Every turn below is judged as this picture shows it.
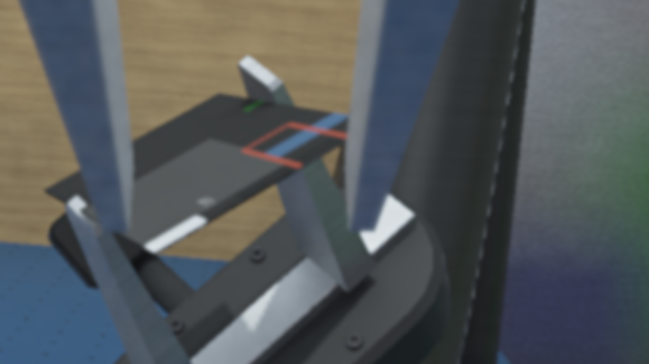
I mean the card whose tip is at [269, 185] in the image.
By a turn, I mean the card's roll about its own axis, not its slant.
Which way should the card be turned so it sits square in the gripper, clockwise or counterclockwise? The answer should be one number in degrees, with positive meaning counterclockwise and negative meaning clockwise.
10.4

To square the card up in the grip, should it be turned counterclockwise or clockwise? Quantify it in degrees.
counterclockwise, 10.4 degrees
